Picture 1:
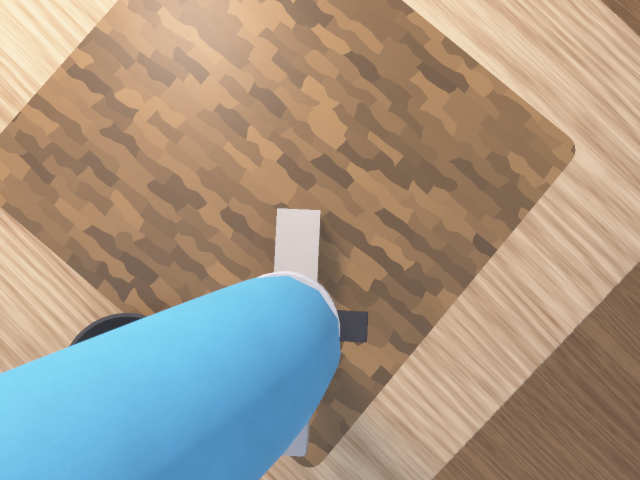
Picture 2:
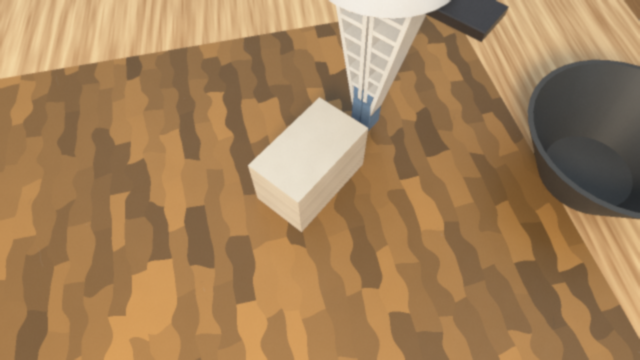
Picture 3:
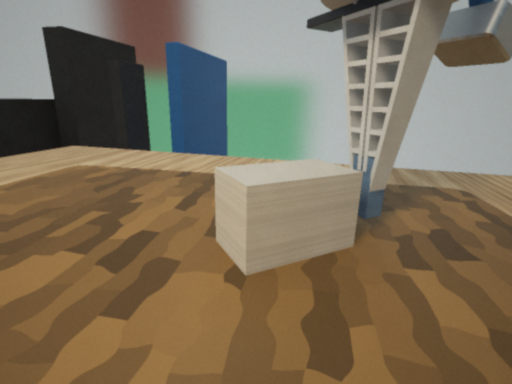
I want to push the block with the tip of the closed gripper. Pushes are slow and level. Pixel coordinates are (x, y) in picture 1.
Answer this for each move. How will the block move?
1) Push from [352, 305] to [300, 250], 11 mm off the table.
It slides, and turns clockwise by about 15° (seen from above).
